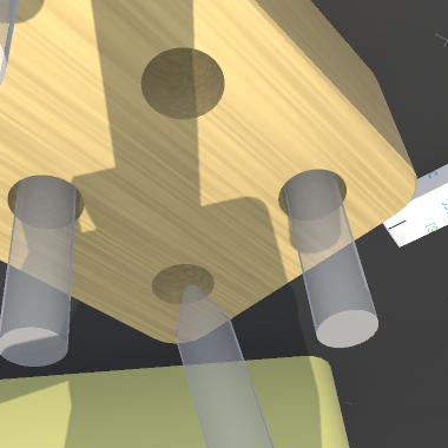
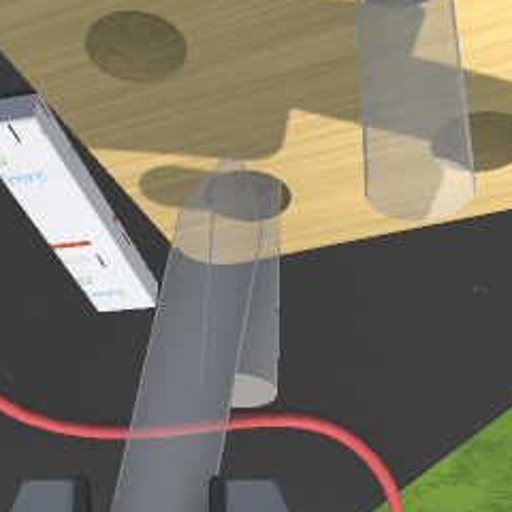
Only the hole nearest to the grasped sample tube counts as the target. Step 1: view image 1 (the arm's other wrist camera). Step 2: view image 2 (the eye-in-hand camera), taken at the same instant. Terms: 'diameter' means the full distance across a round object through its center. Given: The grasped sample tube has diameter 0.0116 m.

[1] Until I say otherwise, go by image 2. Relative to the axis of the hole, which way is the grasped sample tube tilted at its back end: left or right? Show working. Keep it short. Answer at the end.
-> Tip at (233, 157)
30 mm back along its center line: (191, 361)
If it were straight, that would be at (222, 350)
The difference has a component of 27.9 px left
At about 8.05 px/mm, that's 27.9 / 8.05 = 3.5 mm
Its back end leans asin(3.5 / 30) = 7° that way, so its tip points right
=> Left
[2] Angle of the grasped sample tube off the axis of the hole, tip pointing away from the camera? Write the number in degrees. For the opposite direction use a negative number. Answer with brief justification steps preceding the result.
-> Tip at (233, 157)
30 mm back along its center line: (191, 361)
If it were straight, that would be at (222, 350)
The difference has a component of 17.6 px away from the camera
At about 3.72 px/mm, that's 17.6 / 3.72 = 4.7 mm
Its back end leans asin(4.7 / 30) = 9° that way, so its tip points towards the camera
=> -9
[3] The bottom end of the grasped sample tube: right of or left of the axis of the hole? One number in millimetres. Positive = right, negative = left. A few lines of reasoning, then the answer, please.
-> Tip at (233, 157), hole at (135, 48)
Gap along the axis ≈ 14.8 mm
Pushed straight in, it lands at (237, 79)
Its miss has a component of 104.6 px right
Scale that way ≈ 6.8 px/mm
Offset = 104.6 / 6.8 = 15.4 mm
=> 15.4
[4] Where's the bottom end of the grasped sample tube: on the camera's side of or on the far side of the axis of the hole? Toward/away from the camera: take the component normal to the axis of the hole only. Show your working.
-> Image 2: tip at (233, 157), hole at (135, 48)
Image 1: tip at (190, 289), hole at (183, 284)
Let g be the gap along the axis, d the offset away from image 2's camera, and s the offset to the right in image 2
s ≈ 15.4 mm
In image 2 it looks 13.2 mm out along the axis: 0.72 g + 0.69 d - 0.05 s = 13.2
In image 1 it looks 1.5 mm across the axis (right is positive): 0.98 d - 0.2 s = 1.5
Solving: g = 14.9 mm, d = 4.7 mm
=> Far side
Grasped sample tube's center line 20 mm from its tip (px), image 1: (216, 370)
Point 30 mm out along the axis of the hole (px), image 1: (191, 392)
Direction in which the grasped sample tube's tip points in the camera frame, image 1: [-0.30, -0.78, 0.54]
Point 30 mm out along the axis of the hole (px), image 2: (112, 217)
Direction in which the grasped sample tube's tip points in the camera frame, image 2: [0.21, -0.86, 0.46]
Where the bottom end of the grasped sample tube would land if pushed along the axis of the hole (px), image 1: (186, 238)
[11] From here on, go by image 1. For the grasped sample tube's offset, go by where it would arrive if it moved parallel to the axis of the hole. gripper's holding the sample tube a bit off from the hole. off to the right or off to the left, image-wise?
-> to the right
